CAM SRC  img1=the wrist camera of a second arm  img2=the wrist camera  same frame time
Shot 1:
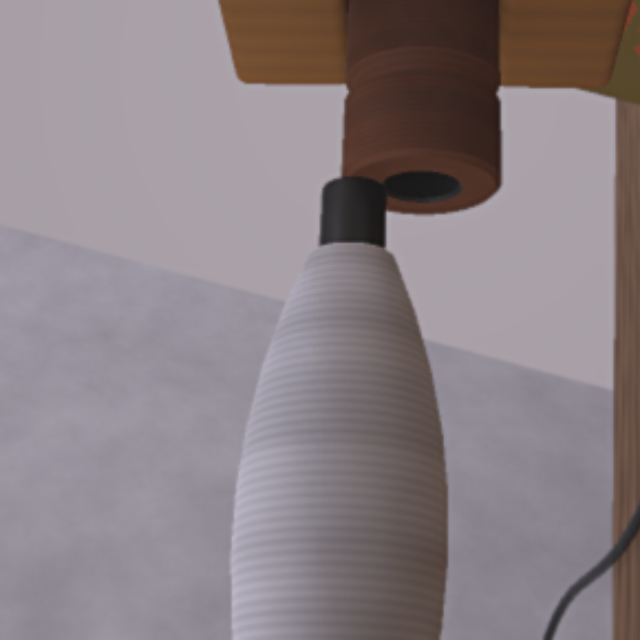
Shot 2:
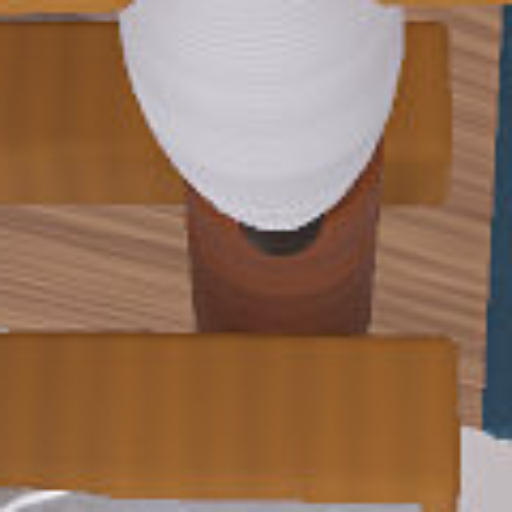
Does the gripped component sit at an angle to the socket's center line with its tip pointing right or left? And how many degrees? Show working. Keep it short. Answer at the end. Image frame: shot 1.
Tip at (354, 189)
20 mm back along its center line: (341, 516)
If it were straight, that would be at (341, 519)
The difference has a component of 0.2 px left
At about 17.91 px/mm, that's 0.2 / 17.91 = 0.0 mm
Its rear end leans asin(0.0 / 20) = 0° that way
Answer: 0 degrees
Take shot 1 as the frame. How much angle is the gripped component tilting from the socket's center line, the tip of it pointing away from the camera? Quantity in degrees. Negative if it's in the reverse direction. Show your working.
If it were straight, the gripped component would be seen about 67° from end-on
It's seen about 65° from end-on
Its rear end leans 67 - 65 = 2° towards the camera, so its tip points away from the camera
Answer: 2
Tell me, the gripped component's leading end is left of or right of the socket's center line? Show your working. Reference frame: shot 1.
Tip at (354, 189), socket at (421, 187)
Gap along the axis ≈ 0.2 mm
Pushed straight in, it lands at (354, 186)
Its miss has a component of 66.8 px left
Scale that way ≈ 15.8 px/mm
Offset = 66.8 / 15.8 = 4.2 mm
Answer: left
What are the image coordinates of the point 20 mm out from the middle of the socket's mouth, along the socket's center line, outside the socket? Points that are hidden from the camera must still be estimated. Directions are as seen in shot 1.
(417, 516)
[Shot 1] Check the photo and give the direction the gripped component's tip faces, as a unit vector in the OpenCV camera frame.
[0.02, -0.86, 0.50]
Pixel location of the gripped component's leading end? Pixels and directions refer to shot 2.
(281, 219)
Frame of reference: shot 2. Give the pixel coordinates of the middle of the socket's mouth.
(282, 143)
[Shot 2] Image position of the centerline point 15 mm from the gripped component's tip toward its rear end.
(267, 81)
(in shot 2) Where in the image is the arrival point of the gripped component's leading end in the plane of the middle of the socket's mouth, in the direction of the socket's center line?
(281, 221)
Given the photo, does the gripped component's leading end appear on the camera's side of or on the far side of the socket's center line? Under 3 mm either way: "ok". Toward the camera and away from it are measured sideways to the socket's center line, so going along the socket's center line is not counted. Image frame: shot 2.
camera's side
